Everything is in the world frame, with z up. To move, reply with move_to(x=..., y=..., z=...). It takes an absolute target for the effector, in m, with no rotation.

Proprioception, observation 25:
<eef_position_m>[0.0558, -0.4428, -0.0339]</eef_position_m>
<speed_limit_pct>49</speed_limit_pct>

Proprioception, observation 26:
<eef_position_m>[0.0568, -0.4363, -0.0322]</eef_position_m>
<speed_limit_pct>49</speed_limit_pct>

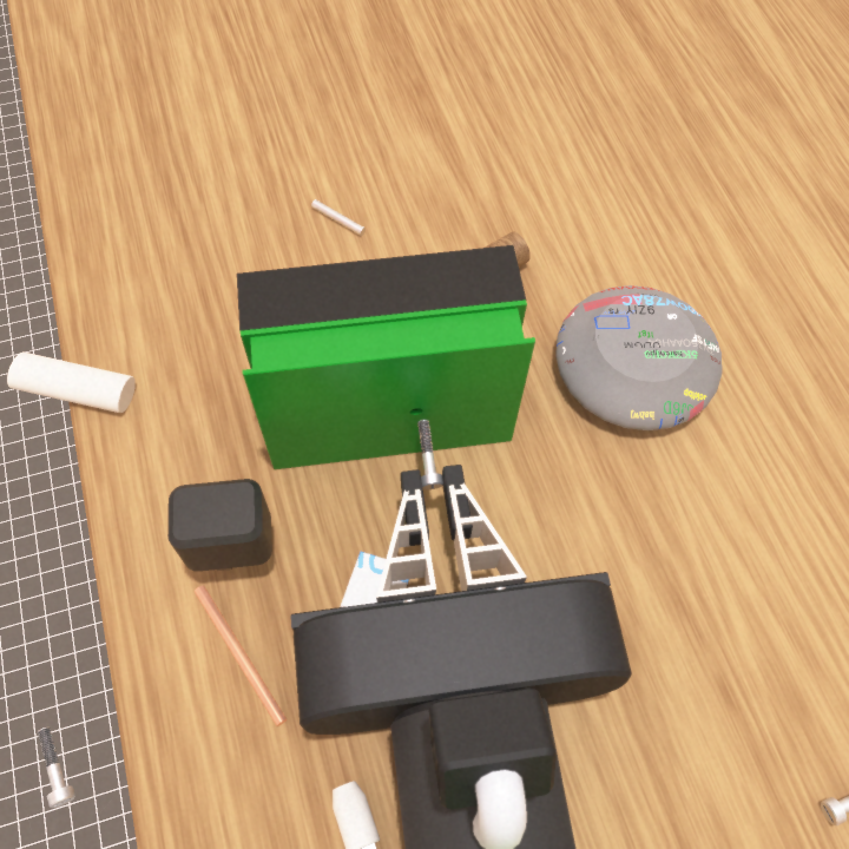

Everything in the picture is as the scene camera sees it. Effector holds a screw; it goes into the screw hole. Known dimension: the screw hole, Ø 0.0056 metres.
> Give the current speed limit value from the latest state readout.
49%

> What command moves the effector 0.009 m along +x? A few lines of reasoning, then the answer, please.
Now at [0.0568, -0.4363, -0.0322]
Move by [0.0090, 0.0000, 0.0000]
x: 0.0568 + 0.0090 = 0.0658
y: -0.4363 + 0.0000 = -0.4363
z: -0.0322 + 0.0000 = -0.0322
Answer: move_to(x=0.0658, y=-0.4363, z=-0.0322)
